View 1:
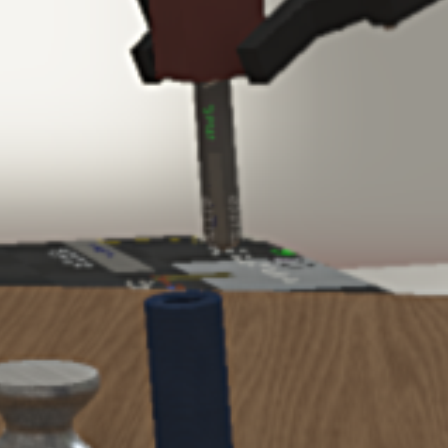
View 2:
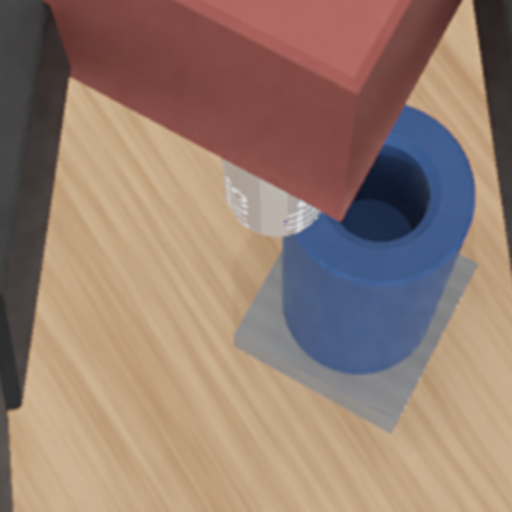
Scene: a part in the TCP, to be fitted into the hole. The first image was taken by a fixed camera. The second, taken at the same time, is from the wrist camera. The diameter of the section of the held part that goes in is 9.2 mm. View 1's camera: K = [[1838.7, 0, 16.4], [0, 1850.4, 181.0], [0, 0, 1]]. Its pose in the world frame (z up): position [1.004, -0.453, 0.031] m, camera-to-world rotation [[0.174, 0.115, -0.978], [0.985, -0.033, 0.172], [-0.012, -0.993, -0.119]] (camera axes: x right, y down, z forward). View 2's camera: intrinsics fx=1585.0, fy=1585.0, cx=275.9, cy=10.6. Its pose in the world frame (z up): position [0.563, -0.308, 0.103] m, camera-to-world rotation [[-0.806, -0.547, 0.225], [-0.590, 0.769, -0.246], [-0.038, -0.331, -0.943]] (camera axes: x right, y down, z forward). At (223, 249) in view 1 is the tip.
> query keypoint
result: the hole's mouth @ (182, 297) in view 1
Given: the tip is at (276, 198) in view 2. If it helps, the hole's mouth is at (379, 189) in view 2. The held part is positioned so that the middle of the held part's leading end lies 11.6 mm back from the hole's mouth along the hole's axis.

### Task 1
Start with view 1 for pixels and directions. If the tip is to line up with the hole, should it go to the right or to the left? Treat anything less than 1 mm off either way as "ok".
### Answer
left

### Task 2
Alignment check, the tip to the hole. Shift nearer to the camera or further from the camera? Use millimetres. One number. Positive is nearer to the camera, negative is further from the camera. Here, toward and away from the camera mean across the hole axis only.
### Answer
-2.9
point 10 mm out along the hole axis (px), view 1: (179, 257)
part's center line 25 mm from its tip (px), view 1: (216, 145)
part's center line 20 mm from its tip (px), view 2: (276, 125)
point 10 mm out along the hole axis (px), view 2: (386, 158)
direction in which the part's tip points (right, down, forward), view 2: [0.00, 0.40, 0.92]
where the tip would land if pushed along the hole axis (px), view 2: (276, 232)
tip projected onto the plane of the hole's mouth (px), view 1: (227, 297)
